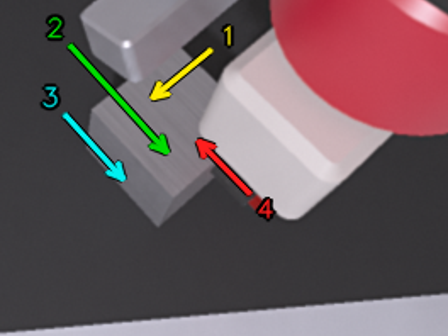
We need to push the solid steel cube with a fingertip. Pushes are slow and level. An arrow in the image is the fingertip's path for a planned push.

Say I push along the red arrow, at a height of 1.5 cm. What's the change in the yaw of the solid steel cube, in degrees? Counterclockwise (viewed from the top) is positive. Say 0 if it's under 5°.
20
